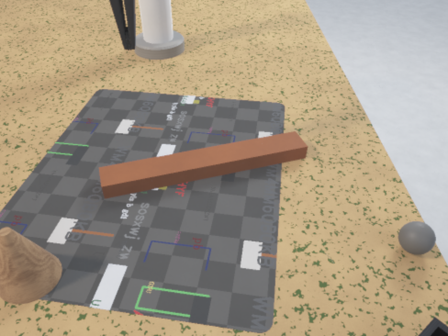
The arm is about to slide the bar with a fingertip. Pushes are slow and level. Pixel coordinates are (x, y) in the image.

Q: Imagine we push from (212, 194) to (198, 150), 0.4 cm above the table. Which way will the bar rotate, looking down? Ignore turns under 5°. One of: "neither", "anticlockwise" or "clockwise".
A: clockwise
